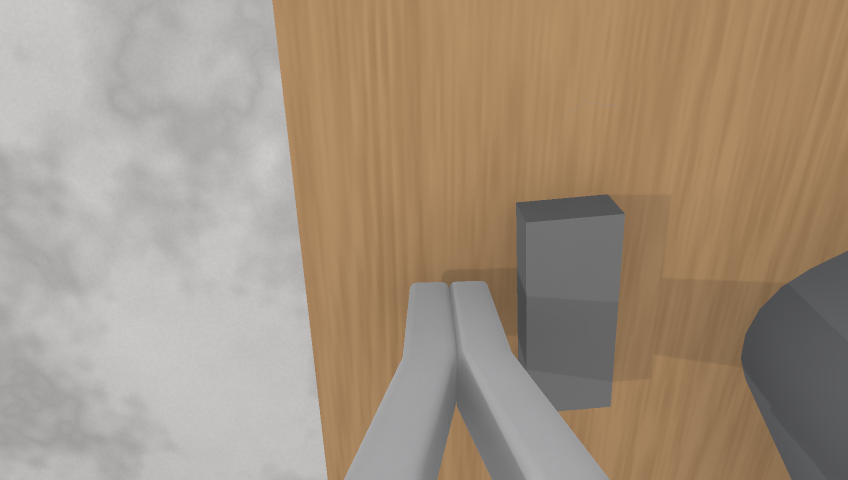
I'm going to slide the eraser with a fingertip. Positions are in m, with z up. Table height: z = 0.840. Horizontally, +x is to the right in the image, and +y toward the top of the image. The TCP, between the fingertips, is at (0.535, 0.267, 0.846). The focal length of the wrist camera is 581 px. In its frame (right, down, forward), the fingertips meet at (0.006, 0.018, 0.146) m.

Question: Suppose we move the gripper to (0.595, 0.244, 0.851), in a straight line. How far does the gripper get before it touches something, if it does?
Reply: About 0.010 m

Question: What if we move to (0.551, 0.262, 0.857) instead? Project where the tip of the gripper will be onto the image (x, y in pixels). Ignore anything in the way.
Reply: (519, 354)

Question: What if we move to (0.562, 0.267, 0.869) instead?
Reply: (579, 366)

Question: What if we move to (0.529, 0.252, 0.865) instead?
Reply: (426, 413)

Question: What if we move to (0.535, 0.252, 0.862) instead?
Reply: (452, 404)
